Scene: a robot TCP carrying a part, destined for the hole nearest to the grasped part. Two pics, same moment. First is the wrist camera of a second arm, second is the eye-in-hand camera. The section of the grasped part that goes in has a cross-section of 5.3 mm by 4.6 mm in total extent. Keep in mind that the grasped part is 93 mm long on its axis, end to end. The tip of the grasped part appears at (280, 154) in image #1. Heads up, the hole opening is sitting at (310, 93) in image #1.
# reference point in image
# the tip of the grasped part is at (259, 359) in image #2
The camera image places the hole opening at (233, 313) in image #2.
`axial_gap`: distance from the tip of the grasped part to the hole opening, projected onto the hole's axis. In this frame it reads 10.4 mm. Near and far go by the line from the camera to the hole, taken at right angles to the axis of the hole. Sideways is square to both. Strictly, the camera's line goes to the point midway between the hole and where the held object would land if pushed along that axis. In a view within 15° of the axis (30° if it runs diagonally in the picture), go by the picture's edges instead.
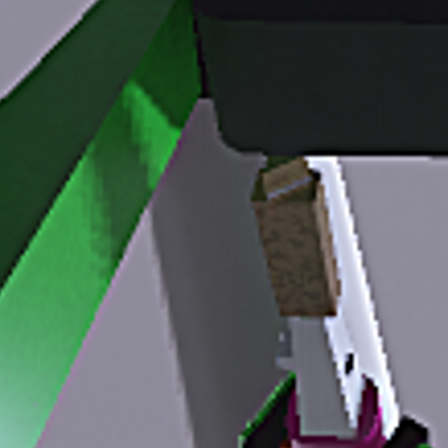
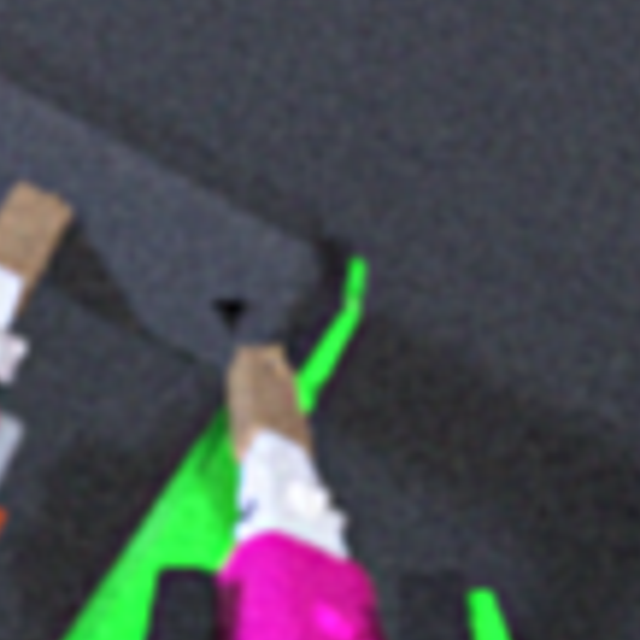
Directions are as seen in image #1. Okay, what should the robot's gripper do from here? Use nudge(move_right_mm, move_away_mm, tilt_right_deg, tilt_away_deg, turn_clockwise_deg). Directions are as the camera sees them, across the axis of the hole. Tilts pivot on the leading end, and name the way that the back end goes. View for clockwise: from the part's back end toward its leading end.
nudge(4.4, -1.6, -1, -8, 0)

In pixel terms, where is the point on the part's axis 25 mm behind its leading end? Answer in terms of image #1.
(302, 260)

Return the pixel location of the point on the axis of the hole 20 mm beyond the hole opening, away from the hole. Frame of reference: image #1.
(327, 208)

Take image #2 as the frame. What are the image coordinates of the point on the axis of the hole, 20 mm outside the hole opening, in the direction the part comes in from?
(222, 372)

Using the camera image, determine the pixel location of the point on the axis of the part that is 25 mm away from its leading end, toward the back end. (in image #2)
(268, 423)

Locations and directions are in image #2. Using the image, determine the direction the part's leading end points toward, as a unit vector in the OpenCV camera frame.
[-0.10, -0.24, 0.97]

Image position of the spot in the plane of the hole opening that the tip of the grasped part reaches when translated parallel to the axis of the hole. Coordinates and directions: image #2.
(263, 329)

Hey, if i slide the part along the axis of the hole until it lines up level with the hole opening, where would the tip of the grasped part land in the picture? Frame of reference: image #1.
(269, 93)
